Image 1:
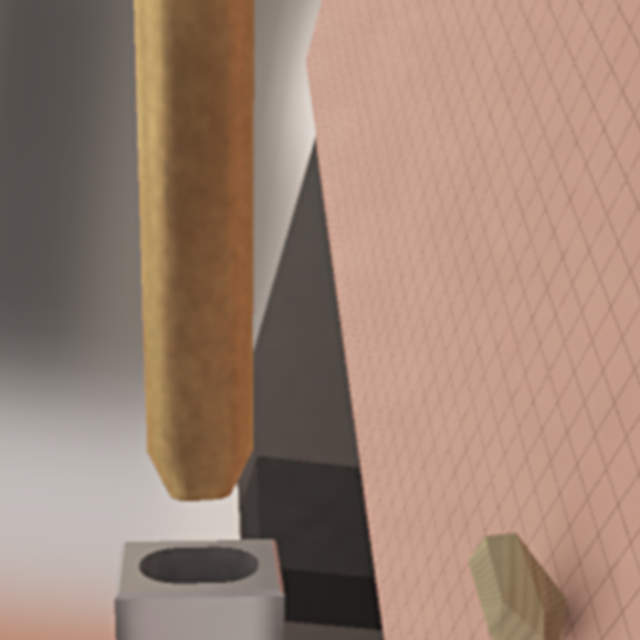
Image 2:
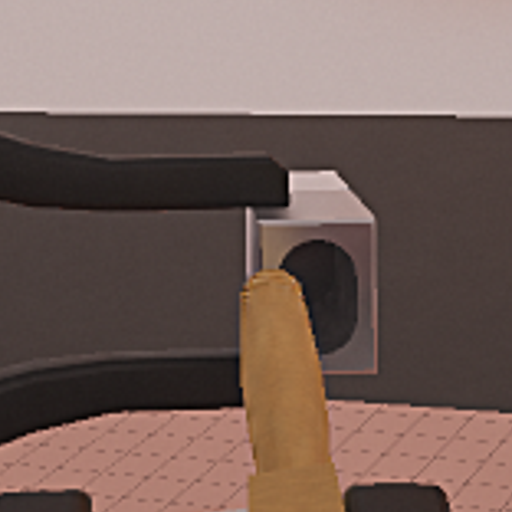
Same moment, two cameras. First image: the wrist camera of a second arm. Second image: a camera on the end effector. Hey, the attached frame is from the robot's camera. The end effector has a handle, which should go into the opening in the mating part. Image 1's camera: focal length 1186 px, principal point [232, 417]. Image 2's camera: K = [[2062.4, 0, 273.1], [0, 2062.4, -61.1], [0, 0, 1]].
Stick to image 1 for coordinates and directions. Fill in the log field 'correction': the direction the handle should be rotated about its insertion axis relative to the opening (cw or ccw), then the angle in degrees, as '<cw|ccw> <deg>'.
cw 7
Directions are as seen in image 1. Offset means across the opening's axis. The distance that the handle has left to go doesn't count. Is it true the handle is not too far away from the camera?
Yes
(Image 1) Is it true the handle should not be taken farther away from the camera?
No
